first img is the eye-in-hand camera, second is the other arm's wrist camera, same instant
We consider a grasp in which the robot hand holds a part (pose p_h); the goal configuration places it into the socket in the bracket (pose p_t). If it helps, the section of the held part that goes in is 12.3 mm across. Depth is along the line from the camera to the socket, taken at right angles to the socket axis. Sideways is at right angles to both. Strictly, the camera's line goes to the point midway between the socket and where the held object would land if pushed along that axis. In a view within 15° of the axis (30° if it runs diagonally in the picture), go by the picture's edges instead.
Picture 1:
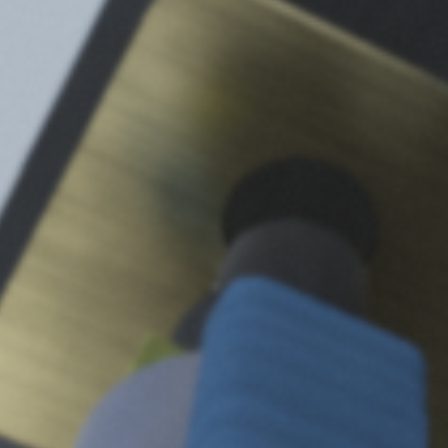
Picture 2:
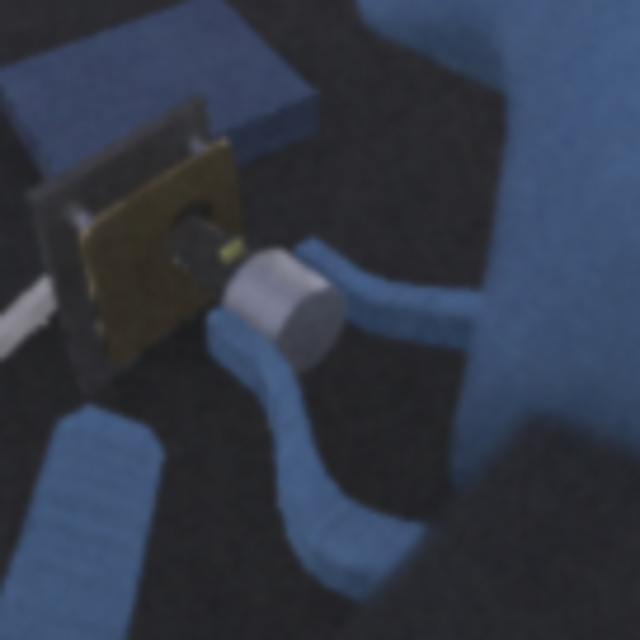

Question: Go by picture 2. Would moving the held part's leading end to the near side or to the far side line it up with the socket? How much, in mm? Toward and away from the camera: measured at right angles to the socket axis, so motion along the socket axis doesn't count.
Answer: 0 mm
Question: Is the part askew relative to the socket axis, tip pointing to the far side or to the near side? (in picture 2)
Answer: far side
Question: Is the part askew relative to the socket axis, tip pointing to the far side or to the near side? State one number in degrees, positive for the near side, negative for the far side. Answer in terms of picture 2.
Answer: -5
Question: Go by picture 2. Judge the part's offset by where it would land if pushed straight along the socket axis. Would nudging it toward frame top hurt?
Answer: No
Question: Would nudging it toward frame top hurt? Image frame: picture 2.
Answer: No
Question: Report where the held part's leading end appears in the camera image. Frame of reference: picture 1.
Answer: (295,284)
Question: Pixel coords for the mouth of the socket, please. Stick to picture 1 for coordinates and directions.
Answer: (300,226)
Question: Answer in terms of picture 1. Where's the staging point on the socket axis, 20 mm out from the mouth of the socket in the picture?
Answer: (287,360)
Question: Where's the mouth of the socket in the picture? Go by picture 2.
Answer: (191,220)
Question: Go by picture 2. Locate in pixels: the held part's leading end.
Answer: (186,237)
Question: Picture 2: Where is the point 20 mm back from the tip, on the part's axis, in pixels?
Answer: (235,274)
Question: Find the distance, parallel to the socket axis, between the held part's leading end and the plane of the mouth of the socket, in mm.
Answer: 2 mm
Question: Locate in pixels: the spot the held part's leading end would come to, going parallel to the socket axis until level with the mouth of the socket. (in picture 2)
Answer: (180,233)
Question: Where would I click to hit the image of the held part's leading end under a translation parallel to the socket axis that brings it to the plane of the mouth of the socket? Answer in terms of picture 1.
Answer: (296,270)
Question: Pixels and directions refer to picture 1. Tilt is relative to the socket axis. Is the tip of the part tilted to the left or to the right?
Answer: The tip is tilted to the right.
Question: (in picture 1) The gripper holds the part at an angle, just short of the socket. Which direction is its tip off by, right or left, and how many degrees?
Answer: Right, 5 degrees
